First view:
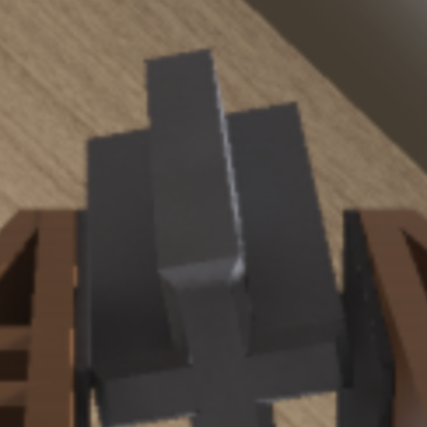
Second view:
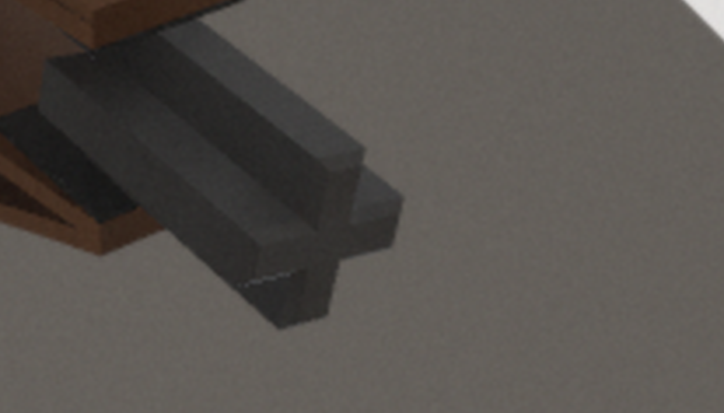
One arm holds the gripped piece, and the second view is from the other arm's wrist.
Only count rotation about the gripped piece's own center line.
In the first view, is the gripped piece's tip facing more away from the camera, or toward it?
away
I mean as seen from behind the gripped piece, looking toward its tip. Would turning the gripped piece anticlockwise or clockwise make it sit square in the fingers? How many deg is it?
clockwise, 11 degrees
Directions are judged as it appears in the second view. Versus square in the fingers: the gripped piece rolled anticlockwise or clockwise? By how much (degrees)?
clockwise, 11 degrees
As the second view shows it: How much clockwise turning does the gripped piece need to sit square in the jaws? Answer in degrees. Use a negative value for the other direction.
-11
